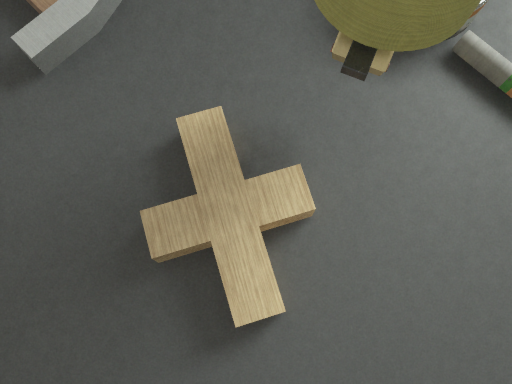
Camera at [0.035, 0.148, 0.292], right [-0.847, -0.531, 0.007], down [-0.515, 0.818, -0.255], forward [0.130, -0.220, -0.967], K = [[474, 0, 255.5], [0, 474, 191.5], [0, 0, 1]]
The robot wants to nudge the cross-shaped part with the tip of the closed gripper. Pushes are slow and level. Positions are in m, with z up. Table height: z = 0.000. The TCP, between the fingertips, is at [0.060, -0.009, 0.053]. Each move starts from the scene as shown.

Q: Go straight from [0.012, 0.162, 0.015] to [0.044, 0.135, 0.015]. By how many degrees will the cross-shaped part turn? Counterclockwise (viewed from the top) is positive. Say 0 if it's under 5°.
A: 0

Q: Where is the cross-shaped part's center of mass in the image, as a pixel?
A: [228, 213]

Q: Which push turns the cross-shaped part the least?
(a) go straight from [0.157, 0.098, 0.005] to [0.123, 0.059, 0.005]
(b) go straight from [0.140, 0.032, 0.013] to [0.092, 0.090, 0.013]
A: (b)

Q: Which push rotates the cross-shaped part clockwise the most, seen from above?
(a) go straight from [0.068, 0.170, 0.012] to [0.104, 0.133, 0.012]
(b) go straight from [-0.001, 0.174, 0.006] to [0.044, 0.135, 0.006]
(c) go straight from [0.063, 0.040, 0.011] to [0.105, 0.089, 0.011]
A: (a)
